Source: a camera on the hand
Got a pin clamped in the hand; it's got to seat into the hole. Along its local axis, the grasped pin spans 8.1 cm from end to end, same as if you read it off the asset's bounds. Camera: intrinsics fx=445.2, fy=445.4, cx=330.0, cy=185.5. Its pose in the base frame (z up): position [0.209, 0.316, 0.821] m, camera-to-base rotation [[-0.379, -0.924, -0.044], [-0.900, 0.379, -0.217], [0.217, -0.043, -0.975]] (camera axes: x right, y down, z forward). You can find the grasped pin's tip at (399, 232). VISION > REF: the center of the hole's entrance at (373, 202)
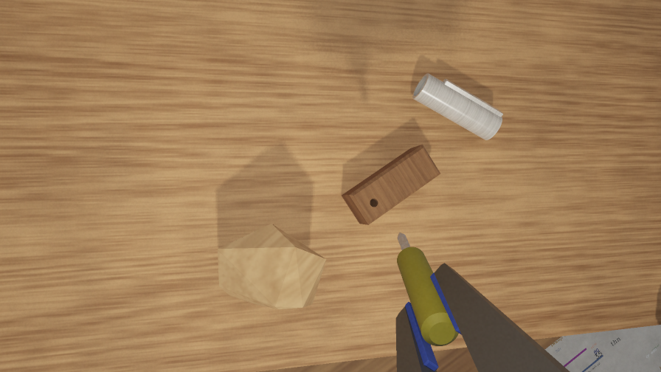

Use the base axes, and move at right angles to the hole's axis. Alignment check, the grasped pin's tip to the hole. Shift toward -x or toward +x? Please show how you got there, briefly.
Move toward the bottom of the picture ≈ -14.7 mm, along [-0.89, 0.45, 0.00]
Move further from the camera ≈ 2.7 mm, along [-0.45, -0.89, 0.00]
x: -14.7 × -0.89 + 2.7 × -0.45 = 11.9 mm
=> +x
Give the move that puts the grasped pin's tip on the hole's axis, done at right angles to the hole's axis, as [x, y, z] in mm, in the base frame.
[11.9, -9.0, 0.0]
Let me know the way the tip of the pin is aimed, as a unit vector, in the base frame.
[0.21, -0.31, -0.93]
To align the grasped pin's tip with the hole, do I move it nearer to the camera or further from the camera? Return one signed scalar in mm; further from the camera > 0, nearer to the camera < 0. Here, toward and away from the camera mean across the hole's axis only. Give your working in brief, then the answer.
Tip at (399, 232), hole at (373, 202)
Gap along the axis ≈ 50.3 mm
Pushed straight in, it lands at (367, 227)
Its miss has a component of 4.3 px nearer to the camera
Scale that way ≈ 1.63 px/mm
Offset = 4.3 / 1.63 = 2.6 mm
=> 2.6
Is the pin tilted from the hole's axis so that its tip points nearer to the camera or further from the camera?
Further
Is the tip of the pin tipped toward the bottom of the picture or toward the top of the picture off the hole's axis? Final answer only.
Up
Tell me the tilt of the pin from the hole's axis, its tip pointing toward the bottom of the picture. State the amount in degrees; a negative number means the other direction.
-19
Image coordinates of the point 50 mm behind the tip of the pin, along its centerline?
(420, 283)
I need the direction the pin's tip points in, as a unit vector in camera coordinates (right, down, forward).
[-0.01, -0.27, 0.96]
